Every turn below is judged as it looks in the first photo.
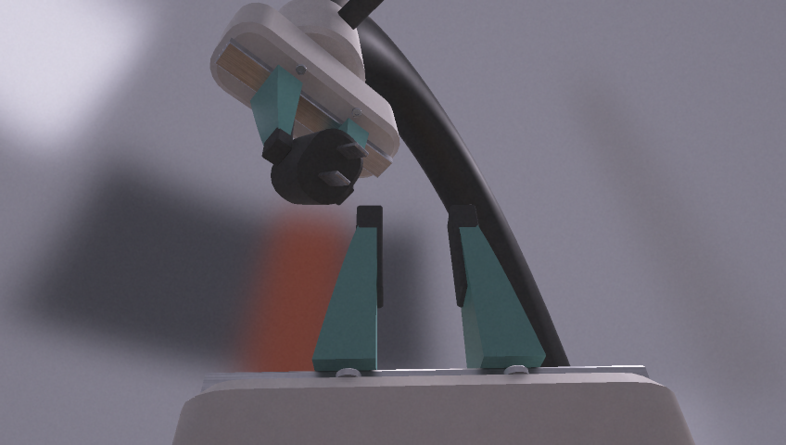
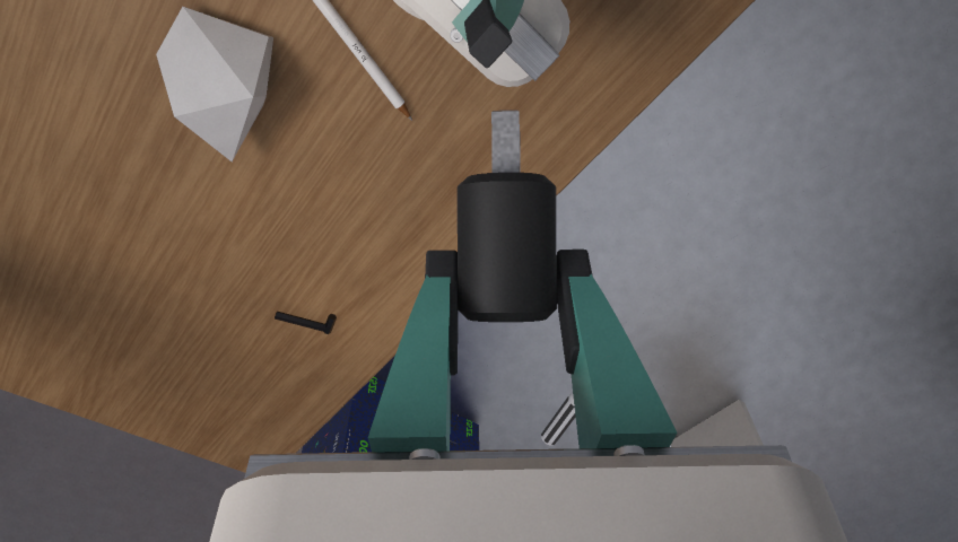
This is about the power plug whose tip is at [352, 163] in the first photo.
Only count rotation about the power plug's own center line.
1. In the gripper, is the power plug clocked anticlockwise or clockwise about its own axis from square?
Clockwise

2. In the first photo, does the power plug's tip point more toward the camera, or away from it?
Toward
